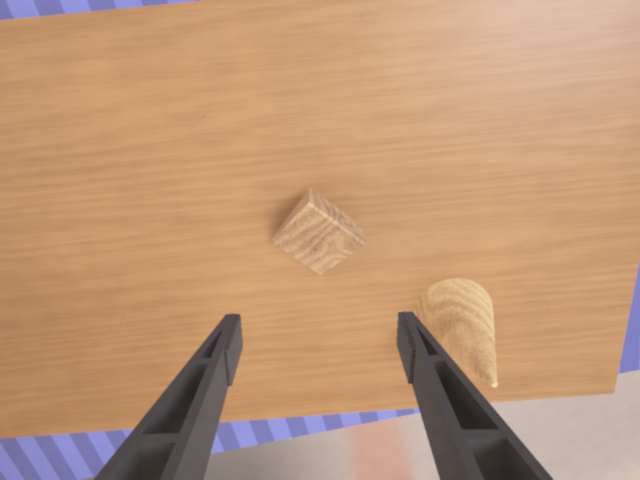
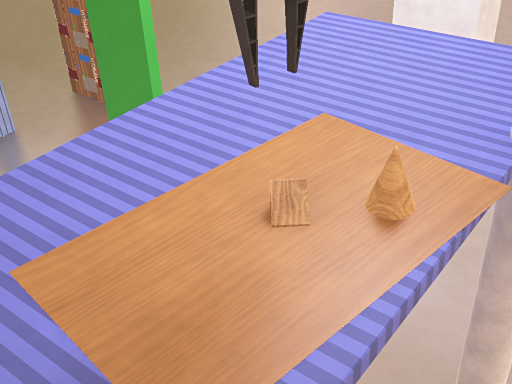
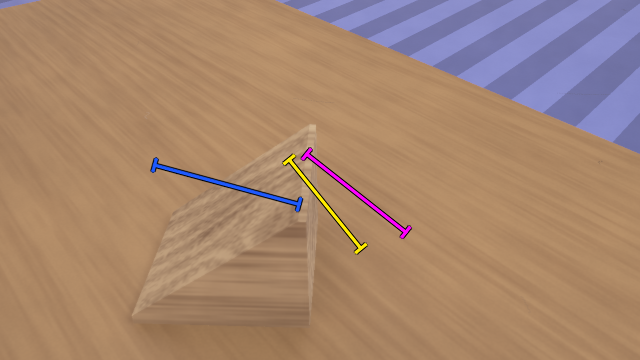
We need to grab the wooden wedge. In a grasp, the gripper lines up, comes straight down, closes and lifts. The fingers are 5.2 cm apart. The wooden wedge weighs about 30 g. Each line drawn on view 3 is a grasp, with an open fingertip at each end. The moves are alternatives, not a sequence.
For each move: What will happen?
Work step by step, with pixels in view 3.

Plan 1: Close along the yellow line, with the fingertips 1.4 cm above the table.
Open fingertips: (289, 159) and (360, 248)
Way in: clear.
The fingers overlap it by 2.4 cm from their tips.
They meet a corner or a slope.
That's too steep for friction to hold.
Answer: It slips out as the fingers close.

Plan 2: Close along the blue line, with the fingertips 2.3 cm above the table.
Open fingertips: (154, 165) and (299, 204)
Way in: a finger hits the wooden wedge at (309, 151).
Answer: A finger hits the wooden wedge on the way in.
